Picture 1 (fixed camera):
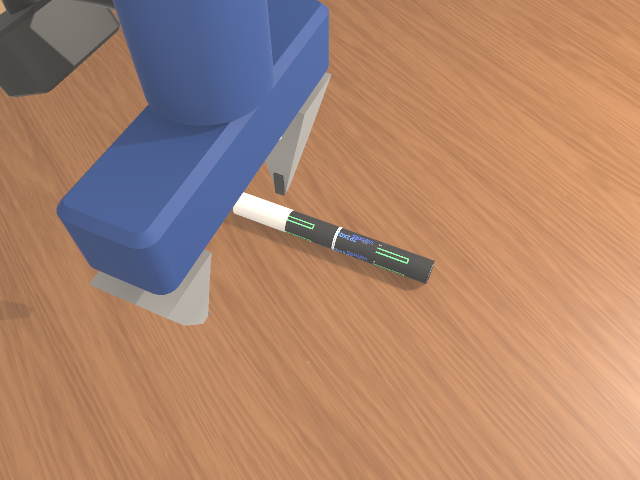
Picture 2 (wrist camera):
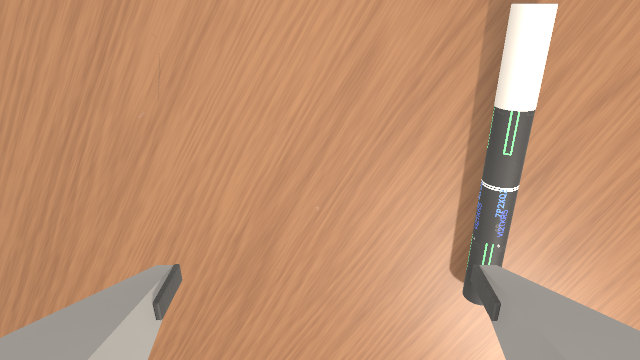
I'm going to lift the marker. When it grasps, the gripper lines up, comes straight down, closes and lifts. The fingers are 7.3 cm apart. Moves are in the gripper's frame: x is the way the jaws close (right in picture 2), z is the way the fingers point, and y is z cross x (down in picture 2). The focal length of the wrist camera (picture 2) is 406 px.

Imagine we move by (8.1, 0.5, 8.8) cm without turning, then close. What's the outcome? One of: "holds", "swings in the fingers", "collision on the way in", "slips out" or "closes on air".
holds
